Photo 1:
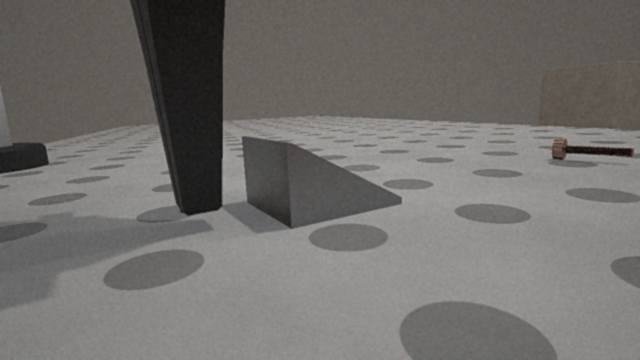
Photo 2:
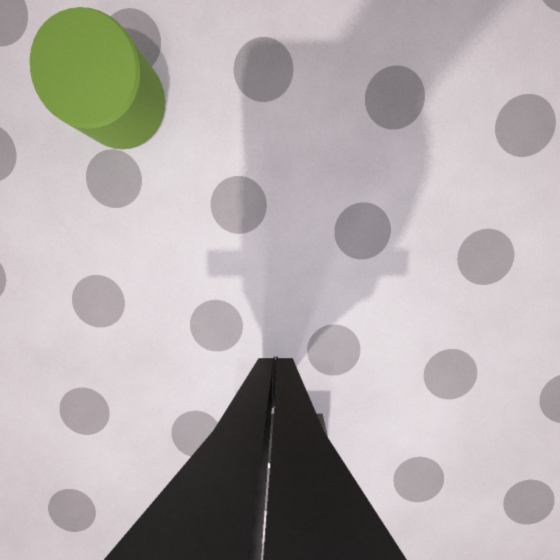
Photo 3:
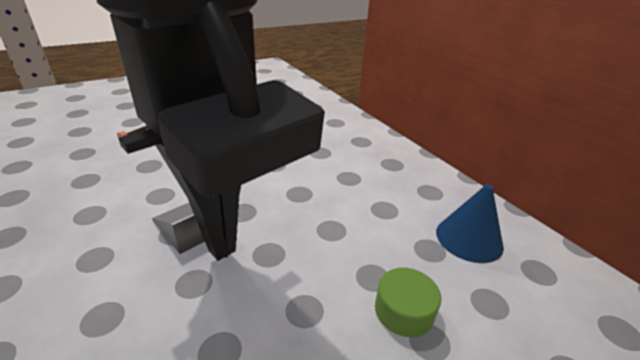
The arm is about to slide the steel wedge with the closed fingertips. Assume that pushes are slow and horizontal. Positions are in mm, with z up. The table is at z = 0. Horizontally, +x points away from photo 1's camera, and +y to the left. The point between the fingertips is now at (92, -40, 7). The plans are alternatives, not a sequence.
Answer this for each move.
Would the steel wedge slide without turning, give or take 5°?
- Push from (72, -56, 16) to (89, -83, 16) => No
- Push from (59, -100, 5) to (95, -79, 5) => No
